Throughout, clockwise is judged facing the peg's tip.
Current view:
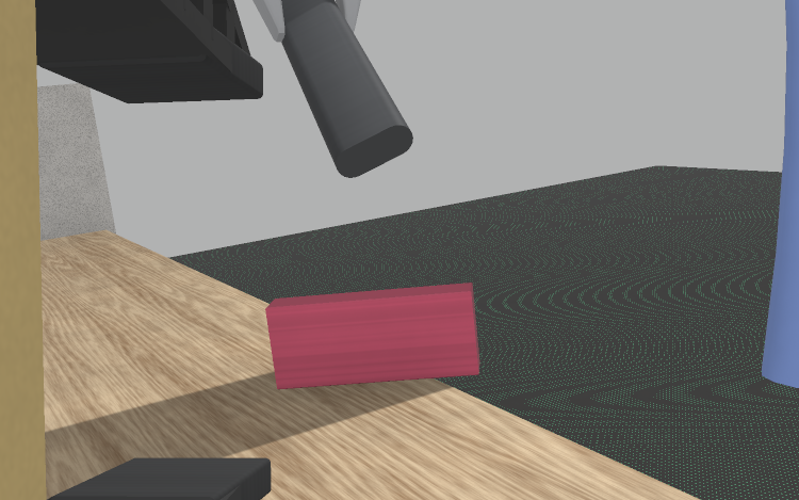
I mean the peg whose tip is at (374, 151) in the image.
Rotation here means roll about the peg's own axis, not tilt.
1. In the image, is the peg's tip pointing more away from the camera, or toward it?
Toward

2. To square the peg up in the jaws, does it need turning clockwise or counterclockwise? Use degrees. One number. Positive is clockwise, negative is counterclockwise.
+29.6

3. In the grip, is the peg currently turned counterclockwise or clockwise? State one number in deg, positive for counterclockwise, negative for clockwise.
+29.6
